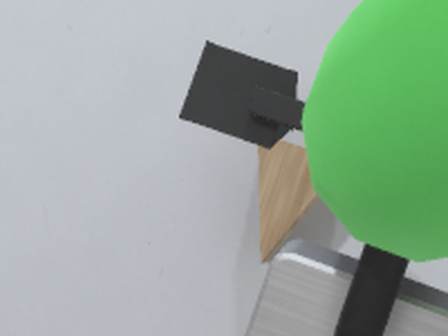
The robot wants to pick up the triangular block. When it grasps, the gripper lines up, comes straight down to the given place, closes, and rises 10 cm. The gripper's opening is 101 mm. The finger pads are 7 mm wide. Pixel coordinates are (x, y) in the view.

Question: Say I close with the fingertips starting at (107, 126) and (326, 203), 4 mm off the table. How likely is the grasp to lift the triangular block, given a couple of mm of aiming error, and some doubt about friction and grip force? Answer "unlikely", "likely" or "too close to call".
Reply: likely
